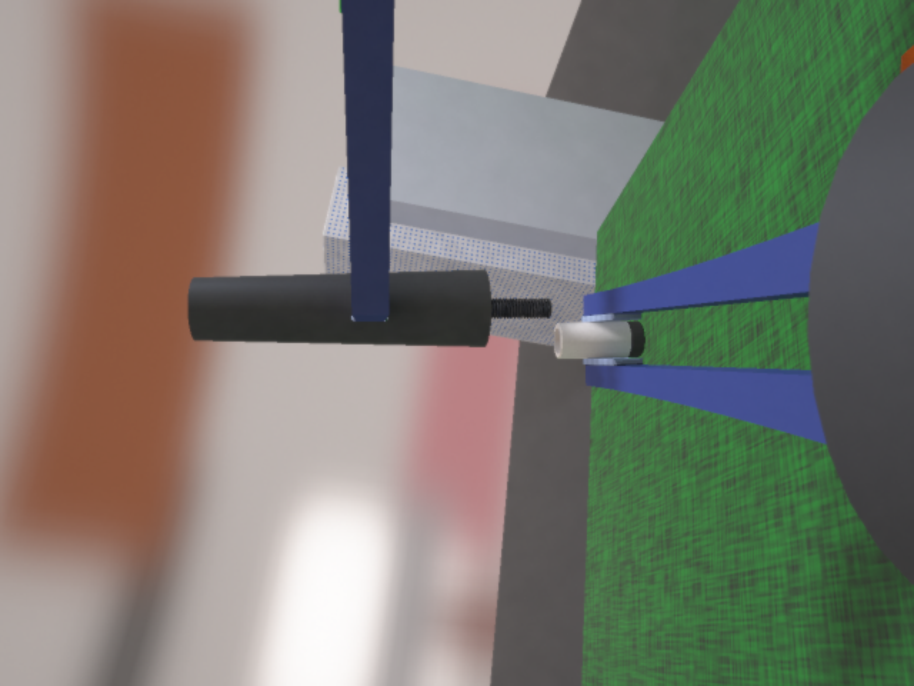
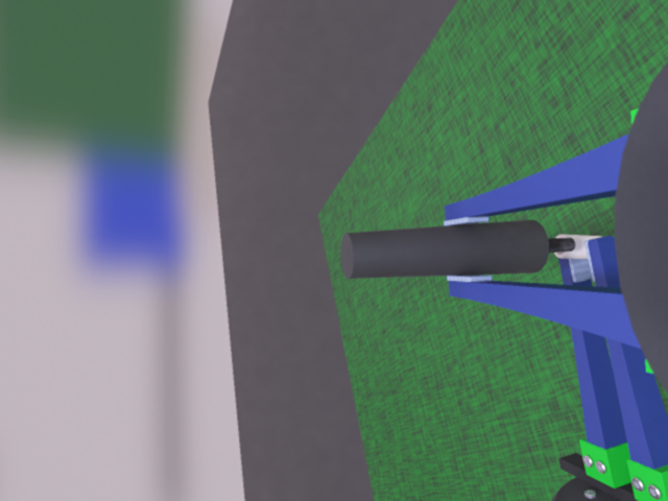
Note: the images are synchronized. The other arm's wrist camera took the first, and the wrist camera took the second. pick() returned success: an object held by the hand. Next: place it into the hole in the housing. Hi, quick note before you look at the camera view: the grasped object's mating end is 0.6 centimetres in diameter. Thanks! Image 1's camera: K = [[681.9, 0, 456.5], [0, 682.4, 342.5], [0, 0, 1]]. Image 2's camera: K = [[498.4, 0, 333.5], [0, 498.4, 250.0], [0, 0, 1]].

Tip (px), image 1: (549, 308)
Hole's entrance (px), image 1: (557, 340)
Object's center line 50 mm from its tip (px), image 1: (372, 308)
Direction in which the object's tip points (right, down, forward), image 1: [0.99, -0.01, 0.15]
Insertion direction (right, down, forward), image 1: [1.00, -0.02, 0.06]
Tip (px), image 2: (570, 244)
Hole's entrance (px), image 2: (560, 246)
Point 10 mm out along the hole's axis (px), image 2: (539, 245)
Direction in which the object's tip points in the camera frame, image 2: [0.97, -0.05, 0.25]
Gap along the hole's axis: 2.1 mm
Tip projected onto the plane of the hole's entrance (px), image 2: (575, 244)
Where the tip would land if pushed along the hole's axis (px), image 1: (556, 308)
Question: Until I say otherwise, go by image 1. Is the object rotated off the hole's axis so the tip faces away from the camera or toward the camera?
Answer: Away
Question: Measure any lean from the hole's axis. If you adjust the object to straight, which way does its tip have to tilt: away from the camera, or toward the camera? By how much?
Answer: Toward the camera, 5 degrees
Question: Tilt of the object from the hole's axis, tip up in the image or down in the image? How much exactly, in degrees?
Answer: Down, 1°
